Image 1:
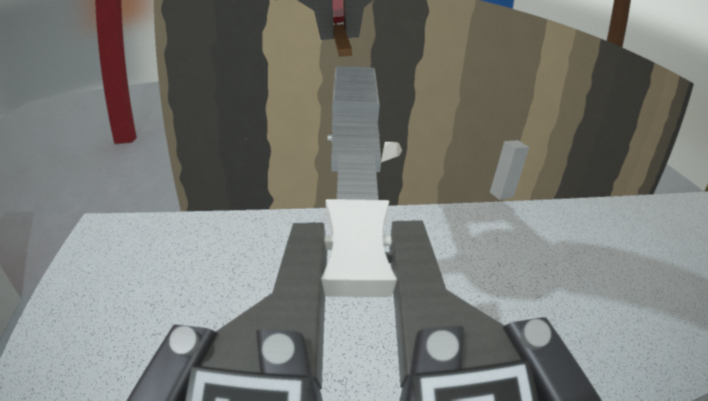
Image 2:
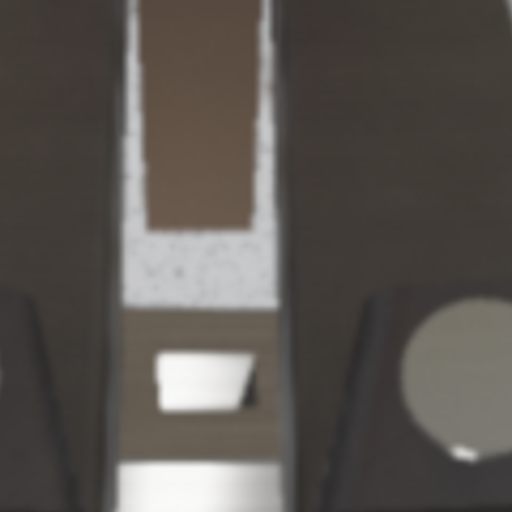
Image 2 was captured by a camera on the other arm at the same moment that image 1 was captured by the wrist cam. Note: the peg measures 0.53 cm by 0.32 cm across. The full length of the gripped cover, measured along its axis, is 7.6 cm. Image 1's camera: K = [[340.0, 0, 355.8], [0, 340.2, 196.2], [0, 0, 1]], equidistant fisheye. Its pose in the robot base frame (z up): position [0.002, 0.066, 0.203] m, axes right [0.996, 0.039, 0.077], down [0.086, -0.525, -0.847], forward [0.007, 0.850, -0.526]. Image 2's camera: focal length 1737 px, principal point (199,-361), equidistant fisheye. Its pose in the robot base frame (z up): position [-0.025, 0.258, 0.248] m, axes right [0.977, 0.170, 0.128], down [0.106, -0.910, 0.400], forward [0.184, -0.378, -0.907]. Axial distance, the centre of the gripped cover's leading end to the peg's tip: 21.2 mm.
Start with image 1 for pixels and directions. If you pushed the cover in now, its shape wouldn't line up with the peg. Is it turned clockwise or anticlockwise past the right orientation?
It's turned clockwise past it.
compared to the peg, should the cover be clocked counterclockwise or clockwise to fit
counterclockwise
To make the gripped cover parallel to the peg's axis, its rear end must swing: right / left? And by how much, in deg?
7° right
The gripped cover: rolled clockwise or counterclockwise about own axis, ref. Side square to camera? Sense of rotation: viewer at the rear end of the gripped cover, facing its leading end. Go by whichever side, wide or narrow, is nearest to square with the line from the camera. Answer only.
Clockwise
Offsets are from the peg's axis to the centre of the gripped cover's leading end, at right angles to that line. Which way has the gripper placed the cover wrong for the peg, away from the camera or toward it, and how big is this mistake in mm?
Away from the camera, 2 mm.
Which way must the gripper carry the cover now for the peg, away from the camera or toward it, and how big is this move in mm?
Toward the camera, 2 mm.
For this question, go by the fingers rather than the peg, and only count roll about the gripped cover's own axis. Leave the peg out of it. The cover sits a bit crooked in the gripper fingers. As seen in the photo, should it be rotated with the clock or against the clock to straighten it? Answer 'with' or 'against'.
against
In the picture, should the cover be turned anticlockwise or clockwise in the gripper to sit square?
anticlockwise
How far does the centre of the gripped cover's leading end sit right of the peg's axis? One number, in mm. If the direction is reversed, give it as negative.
0
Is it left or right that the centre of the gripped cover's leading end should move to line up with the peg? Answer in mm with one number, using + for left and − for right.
0
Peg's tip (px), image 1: (345,53)
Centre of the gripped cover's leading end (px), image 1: (354,80)
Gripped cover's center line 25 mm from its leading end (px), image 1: (355,121)
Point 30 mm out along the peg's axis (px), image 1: (356,89)
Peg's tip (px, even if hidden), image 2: (199,214)
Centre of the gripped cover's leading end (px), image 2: (208,382)
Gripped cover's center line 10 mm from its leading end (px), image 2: (188,450)
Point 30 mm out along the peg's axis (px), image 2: (199,464)
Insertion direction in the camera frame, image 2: [0.00, -0.79, -0.62]
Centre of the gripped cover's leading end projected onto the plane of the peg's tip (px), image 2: (210,189)
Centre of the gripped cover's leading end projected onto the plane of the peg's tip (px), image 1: (347,56)
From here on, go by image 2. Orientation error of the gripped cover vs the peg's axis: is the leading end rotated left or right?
Right
